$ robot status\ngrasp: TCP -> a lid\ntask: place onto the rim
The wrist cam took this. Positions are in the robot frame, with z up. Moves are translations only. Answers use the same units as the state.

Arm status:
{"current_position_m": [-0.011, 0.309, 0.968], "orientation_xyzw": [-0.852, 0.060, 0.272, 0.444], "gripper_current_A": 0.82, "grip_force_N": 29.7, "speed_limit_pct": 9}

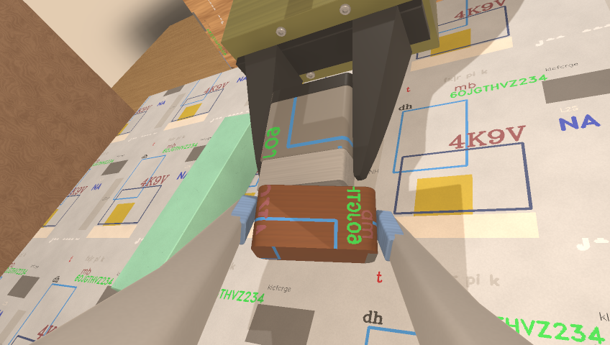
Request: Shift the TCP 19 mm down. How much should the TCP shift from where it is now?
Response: [0.000, 0.000, -0.019]
